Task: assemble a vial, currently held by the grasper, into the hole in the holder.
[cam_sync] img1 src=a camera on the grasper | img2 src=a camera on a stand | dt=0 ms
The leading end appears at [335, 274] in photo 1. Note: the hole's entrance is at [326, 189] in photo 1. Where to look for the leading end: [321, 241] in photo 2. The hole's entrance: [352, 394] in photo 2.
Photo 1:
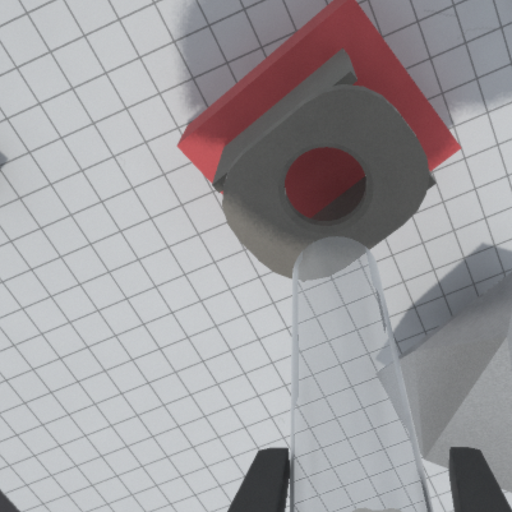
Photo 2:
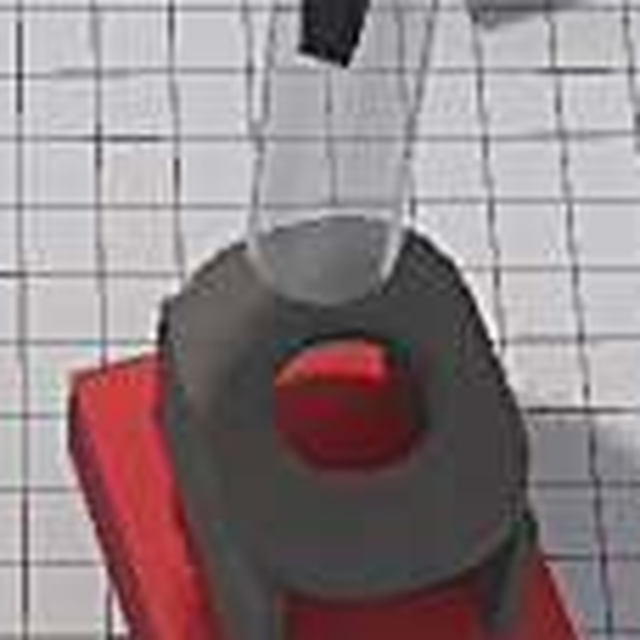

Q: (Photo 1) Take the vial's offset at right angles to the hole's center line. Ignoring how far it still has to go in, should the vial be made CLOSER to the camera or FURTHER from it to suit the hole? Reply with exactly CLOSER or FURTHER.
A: CLOSER
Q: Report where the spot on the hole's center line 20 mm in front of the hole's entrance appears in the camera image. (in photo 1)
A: [329, 217]
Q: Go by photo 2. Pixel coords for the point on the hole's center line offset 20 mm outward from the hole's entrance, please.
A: [364, 321]
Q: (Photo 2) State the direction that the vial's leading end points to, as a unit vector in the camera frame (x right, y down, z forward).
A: [-0.02, 0.50, 0.87]
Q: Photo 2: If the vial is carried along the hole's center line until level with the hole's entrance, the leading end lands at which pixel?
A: [301, 381]
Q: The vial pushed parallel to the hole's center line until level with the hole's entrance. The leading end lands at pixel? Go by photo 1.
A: [329, 214]
